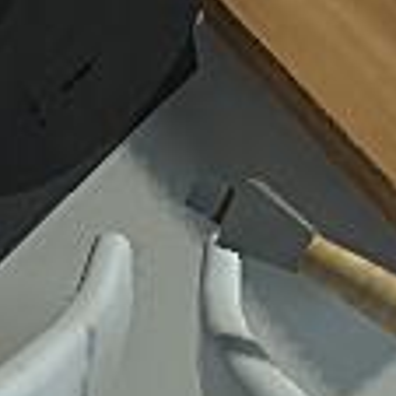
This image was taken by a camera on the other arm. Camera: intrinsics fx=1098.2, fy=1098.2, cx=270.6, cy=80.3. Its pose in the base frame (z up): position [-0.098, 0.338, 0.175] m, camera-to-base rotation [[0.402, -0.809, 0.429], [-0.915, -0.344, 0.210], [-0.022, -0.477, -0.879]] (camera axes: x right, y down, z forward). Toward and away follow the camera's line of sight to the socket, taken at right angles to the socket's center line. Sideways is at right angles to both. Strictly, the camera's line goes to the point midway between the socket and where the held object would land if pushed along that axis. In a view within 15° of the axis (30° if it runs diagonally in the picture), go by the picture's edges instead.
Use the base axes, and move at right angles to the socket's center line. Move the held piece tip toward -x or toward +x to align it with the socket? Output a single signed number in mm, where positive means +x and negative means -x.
+1.3
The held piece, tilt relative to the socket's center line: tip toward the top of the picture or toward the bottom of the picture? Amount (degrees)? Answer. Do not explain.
8 deg down
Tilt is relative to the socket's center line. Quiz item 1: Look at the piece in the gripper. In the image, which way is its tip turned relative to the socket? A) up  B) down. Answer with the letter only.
B
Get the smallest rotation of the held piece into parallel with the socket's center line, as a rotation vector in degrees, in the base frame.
[5, -1, -7]
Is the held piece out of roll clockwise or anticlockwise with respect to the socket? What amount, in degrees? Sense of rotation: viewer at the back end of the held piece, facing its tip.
Hard to tell from this view: somewhere between 20 deg anticlockwise and 62 deg anticlockwise. A closer look or another angle would help.
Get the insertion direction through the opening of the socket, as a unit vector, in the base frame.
[0.30, 0.95, 0.00]
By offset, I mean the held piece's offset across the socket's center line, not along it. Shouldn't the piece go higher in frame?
Yes
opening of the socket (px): [77, 76]
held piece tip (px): [193, 187]
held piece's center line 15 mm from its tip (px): [295, 245]
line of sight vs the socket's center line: 63 deg
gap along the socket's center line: 22.0 mm
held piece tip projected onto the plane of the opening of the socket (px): [70, 86]
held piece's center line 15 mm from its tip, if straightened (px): [285, 262]
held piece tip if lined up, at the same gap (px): [201, 177]
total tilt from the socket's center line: 9 deg
